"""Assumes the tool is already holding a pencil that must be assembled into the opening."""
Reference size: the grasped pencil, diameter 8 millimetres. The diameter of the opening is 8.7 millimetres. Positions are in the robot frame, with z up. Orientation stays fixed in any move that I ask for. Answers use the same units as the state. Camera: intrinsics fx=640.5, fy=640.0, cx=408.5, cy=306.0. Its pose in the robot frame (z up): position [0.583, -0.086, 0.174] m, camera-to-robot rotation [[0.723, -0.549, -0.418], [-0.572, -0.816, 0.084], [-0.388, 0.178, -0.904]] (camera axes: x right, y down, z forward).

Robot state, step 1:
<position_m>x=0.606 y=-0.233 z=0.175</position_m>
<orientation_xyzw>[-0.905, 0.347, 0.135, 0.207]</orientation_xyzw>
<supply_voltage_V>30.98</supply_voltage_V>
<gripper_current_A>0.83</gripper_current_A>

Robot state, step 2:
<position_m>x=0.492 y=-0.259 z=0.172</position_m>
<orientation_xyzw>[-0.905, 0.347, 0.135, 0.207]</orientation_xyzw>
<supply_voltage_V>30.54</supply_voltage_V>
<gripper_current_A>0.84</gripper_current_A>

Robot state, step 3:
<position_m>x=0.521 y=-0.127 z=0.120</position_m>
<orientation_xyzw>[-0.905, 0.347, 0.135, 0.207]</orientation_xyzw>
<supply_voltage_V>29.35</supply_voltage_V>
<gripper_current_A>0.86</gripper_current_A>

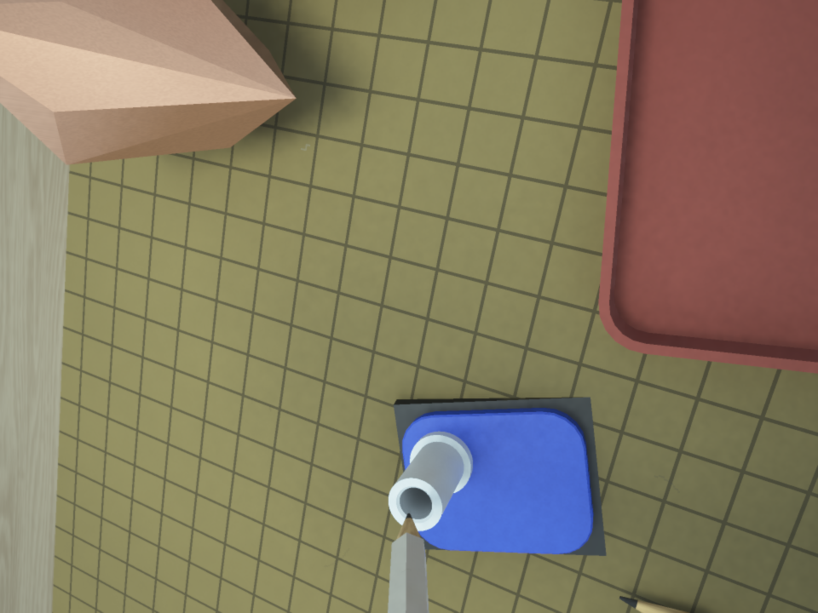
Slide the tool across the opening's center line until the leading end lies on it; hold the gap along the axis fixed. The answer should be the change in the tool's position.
x=0.000 y=0.000 z=0.000

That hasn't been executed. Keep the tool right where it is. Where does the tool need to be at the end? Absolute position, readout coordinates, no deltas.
x=0.521 y=-0.127 z=0.120
